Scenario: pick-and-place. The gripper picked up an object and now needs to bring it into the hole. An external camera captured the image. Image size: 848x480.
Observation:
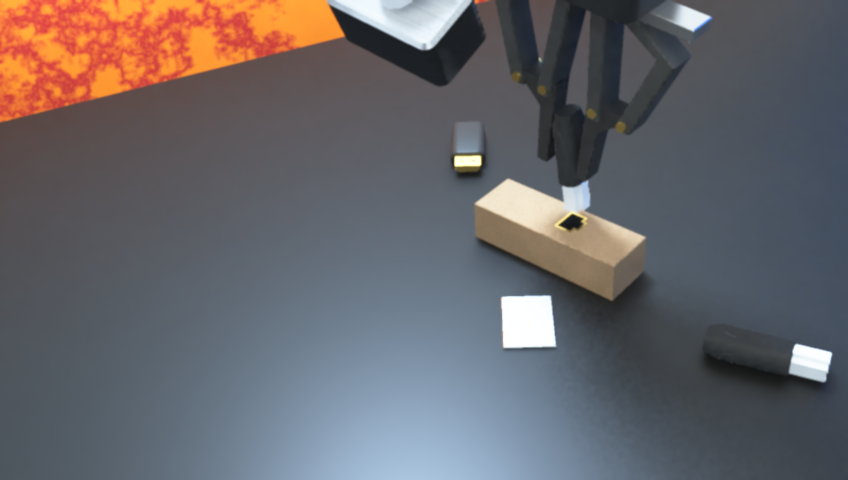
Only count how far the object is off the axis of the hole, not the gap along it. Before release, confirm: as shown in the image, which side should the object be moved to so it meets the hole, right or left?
Left
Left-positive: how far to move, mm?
3 mm
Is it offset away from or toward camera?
Away
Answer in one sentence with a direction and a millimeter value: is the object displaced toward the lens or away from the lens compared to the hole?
It is displaced 4 mm away from the lens.
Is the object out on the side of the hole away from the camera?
Yes
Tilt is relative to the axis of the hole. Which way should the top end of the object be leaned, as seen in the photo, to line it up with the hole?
Right
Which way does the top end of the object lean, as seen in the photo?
Left
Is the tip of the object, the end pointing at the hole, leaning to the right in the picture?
Yes
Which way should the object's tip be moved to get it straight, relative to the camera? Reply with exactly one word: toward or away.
away
